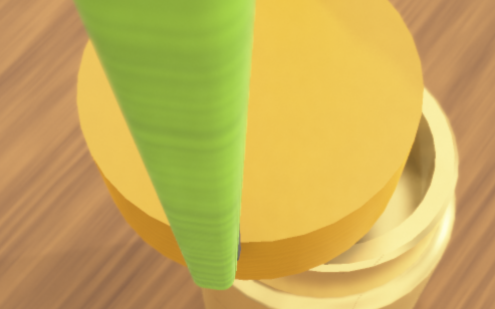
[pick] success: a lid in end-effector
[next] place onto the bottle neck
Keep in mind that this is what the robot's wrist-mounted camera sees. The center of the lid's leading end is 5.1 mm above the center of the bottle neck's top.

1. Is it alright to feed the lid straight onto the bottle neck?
Not yet. Tilt the lid's back end 4 deg away from the camera, pivoting on its bottom. Shift the lid 14.9 mm right and 2.0 mm away from the camera. Then slide it straight on.
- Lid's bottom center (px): (252, 137)
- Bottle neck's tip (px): (327, 148)
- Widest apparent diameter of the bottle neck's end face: 254 px
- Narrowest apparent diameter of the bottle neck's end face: 216 px
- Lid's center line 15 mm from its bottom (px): (250, 94)
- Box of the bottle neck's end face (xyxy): [201, 47, 454, 263]
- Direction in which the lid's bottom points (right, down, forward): [0.01, 0.31, 0.95]
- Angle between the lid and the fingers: 6 deg
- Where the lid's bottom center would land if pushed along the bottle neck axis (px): (252, 152)
